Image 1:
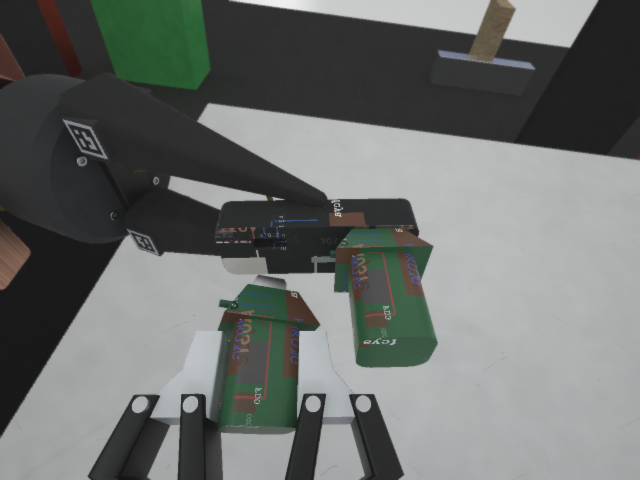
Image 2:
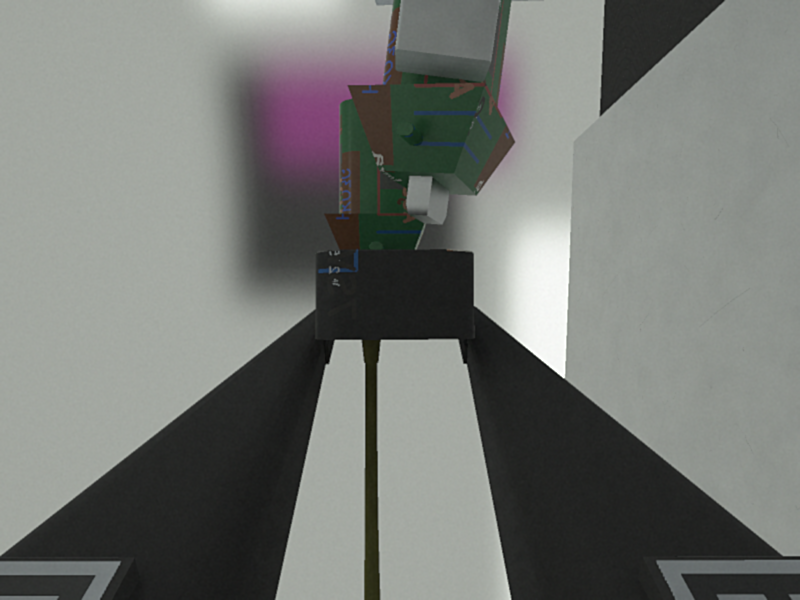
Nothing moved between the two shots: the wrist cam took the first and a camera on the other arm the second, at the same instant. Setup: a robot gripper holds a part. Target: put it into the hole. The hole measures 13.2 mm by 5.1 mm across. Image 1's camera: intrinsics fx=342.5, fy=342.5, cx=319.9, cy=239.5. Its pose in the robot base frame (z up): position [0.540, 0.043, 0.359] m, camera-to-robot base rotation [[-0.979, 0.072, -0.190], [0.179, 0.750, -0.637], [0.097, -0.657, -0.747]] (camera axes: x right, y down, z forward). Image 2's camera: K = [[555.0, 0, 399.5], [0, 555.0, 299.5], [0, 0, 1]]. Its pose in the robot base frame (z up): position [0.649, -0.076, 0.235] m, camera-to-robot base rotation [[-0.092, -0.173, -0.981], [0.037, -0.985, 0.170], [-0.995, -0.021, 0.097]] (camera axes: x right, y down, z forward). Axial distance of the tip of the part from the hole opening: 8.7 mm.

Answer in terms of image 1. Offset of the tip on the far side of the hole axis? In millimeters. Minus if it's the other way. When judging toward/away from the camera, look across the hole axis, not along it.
11.7
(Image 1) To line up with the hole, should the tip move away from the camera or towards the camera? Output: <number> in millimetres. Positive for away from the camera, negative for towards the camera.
-11.7
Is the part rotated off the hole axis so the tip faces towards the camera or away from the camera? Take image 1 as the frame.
Towards
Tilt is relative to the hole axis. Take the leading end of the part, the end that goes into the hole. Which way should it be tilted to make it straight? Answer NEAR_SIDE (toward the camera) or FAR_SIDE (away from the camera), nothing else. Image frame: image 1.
FAR_SIDE
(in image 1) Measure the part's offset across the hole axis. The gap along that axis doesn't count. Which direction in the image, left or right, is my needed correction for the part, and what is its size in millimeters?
Left, 1.4 mm
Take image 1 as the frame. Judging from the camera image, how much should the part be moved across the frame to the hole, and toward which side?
1.4 mm toward the left
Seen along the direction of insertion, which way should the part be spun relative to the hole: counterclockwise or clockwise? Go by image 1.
It should be spun counterclockwise.
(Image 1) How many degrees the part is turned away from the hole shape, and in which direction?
20° clockwise
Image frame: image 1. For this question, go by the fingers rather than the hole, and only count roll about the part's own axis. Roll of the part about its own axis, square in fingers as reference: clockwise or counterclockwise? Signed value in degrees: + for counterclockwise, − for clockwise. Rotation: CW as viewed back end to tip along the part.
-20
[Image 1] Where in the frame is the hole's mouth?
(269, 244)
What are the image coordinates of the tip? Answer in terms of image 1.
(270, 279)
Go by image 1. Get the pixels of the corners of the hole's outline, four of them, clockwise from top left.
(252, 240), (285, 239), (286, 248), (254, 248)
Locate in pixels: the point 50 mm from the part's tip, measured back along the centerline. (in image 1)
(257, 414)
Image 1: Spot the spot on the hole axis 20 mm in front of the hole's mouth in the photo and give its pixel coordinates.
(265, 285)
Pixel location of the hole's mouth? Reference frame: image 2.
(370, 260)
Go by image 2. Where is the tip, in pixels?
(425, 219)
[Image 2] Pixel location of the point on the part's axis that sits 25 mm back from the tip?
(440, 103)
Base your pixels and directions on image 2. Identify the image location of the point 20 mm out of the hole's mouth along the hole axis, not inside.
(370, 167)
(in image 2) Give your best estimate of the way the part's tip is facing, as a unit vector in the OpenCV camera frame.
[-0.13, 0.99, 0.00]
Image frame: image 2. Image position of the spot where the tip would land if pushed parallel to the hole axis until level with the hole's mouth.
(426, 259)
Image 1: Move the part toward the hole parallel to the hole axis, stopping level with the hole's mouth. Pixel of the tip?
(271, 262)
